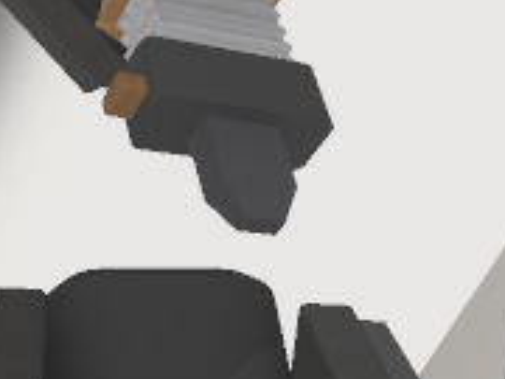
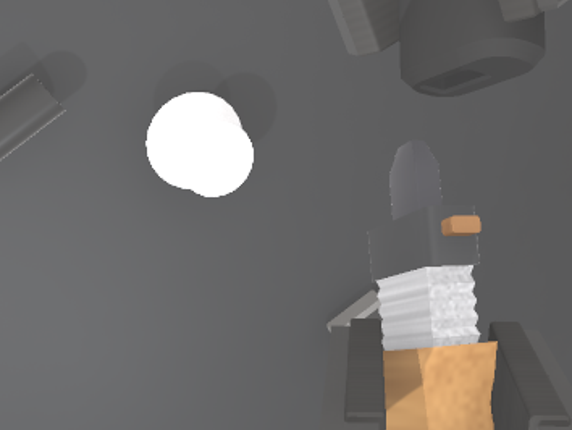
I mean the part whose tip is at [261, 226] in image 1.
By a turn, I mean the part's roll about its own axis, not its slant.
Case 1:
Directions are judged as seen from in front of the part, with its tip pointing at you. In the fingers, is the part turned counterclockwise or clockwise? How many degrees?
counterclockwise, 25°
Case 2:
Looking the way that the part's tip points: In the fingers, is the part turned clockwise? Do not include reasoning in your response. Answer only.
yes
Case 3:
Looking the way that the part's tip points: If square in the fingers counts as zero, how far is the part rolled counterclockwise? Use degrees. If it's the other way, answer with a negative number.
-25
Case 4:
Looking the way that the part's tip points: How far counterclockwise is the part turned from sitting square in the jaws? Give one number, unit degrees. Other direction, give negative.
-25
